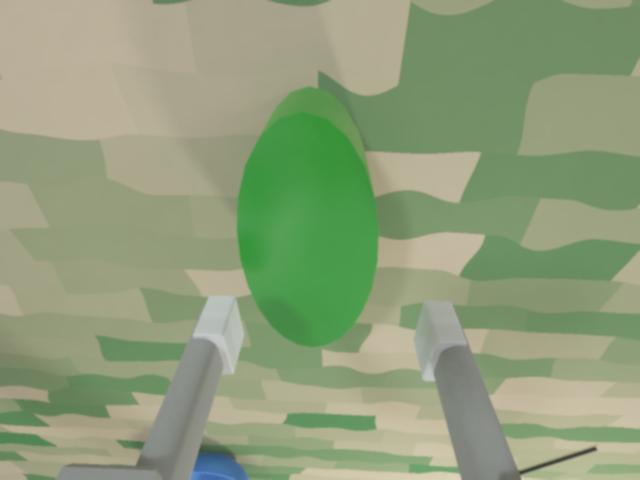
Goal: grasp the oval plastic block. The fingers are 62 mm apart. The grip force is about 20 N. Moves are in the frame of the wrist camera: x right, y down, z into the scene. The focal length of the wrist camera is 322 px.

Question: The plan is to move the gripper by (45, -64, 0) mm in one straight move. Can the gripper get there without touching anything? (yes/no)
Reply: no

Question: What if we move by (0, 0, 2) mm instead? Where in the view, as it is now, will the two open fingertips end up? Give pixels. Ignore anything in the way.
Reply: (242, 315) and (415, 319)

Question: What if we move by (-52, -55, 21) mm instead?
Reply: (127, 173) and (275, 175)

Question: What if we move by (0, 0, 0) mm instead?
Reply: (240, 316) and (417, 321)

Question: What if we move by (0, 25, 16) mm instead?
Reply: (250, 368) and (405, 373)

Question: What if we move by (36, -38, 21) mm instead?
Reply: (339, 213) and (489, 215)

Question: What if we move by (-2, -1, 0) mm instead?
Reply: (235, 313) and (412, 318)

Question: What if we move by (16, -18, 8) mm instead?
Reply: (287, 265) and (453, 268)
